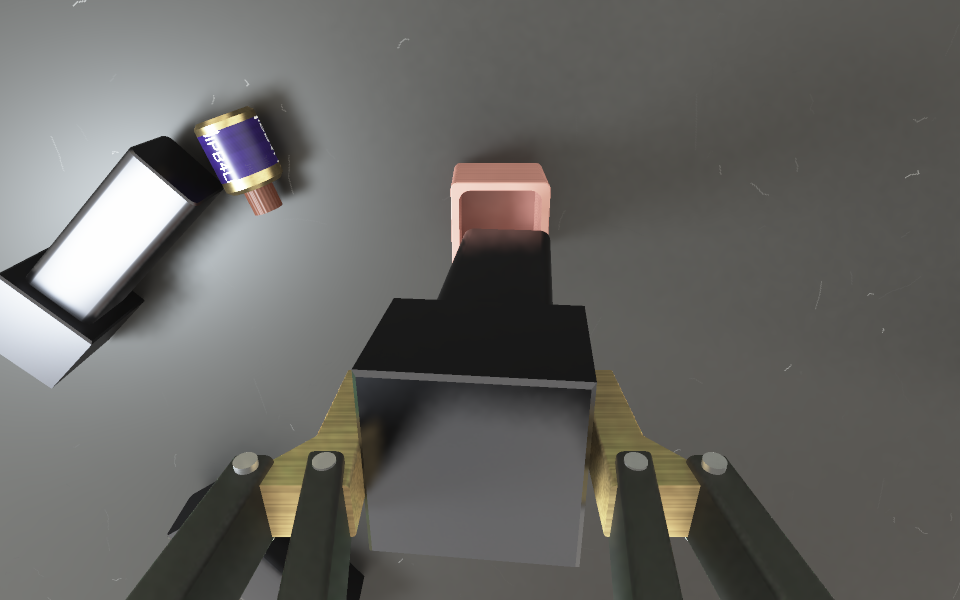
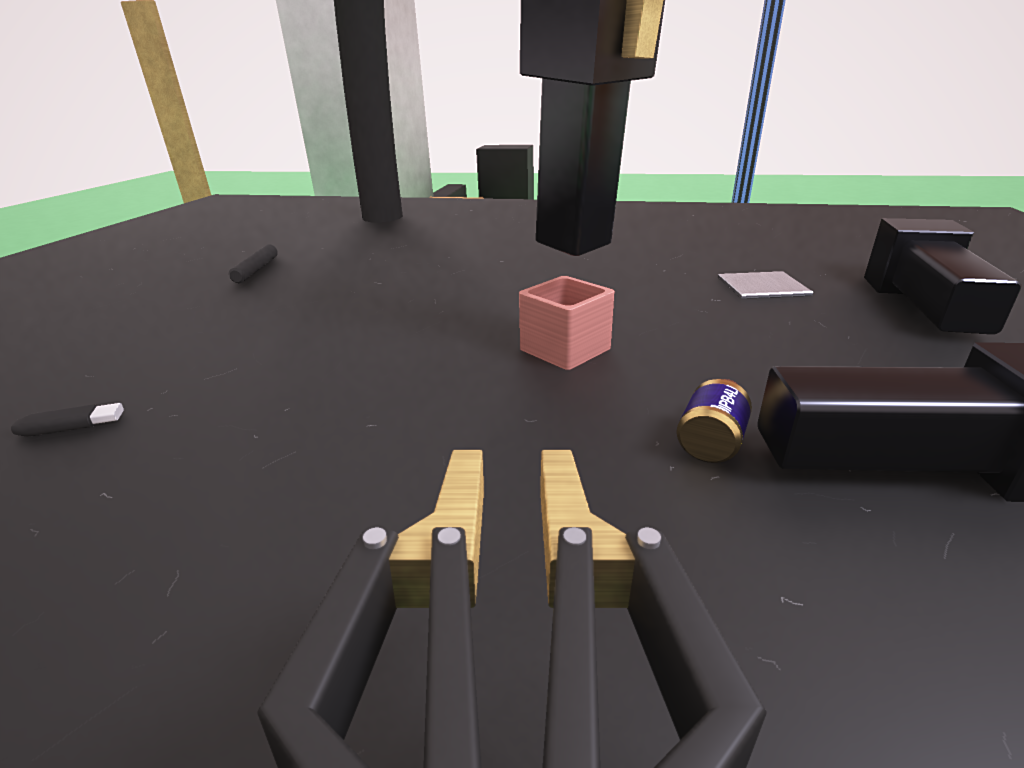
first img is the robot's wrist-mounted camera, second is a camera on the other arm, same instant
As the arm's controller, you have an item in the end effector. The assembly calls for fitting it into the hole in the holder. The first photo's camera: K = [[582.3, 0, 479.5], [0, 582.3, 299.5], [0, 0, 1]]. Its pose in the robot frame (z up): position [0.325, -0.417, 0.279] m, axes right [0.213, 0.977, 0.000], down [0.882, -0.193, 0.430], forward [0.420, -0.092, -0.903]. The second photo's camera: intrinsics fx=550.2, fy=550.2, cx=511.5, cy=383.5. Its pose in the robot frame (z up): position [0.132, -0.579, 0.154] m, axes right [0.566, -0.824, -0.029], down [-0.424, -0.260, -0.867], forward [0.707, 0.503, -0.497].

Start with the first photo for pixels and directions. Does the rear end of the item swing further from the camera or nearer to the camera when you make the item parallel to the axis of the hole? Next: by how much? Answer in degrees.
further, 2.5 degrees
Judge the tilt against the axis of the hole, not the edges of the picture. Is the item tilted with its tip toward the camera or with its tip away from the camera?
It's tilted 2.5° with its tip away from the camera.
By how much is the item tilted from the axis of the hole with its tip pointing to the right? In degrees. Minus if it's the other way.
5.4
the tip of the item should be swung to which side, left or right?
left
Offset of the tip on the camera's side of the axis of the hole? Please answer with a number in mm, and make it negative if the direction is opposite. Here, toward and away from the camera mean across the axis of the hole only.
-7
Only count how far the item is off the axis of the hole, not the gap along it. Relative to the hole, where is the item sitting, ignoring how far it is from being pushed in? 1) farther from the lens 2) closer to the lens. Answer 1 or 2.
1
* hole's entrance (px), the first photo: (500, 230)
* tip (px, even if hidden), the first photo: (506, 269)
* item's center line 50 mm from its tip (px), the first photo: (496, 325)
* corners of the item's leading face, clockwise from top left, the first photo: (465, 229), (548, 232), (544, 308), (466, 304)
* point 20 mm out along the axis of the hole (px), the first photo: (501, 246)
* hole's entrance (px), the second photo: (566, 291)
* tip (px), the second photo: (573, 242)
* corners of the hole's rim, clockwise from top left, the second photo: (524, 291), (564, 277), (608, 290), (568, 306)
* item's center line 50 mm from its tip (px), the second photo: (580, 151)
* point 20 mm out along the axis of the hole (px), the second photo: (567, 258)
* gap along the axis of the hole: 28 mm
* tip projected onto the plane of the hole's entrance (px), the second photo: (572, 287)
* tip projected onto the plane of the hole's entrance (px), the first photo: (503, 245)
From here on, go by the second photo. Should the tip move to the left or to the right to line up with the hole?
left
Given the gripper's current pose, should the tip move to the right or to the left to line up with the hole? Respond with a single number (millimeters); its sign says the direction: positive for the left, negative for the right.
3
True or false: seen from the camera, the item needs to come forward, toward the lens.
True
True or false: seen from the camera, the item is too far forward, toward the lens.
False
